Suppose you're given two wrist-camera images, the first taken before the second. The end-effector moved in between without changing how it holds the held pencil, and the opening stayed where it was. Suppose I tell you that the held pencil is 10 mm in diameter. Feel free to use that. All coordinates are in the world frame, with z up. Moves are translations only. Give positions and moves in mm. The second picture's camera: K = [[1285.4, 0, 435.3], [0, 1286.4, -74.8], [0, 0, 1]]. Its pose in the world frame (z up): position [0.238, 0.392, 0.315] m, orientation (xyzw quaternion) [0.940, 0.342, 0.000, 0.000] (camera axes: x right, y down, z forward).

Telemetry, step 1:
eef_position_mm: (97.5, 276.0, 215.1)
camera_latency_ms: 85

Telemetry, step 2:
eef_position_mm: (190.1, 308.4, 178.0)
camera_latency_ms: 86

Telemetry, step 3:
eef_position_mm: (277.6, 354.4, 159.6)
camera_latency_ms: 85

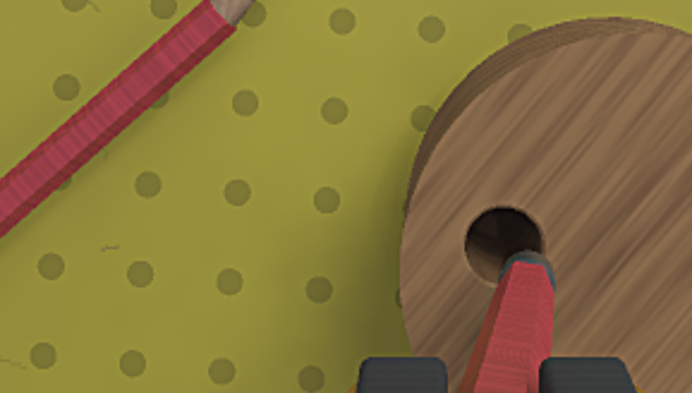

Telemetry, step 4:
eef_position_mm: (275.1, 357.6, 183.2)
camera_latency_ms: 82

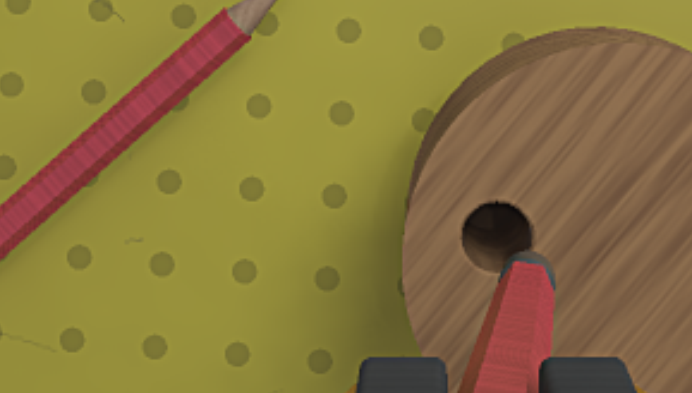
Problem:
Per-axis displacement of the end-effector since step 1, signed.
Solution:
(177.6, 81.6, -31.9)
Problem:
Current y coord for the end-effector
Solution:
357.6
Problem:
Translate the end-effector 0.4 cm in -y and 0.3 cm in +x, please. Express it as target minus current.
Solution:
(3.0, -4.0, 0.0)
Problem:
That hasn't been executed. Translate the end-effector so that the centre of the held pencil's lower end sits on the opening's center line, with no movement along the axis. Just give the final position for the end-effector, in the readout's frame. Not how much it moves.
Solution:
(272.9, 354.0, 183.2)
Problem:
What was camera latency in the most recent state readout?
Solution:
82 ms
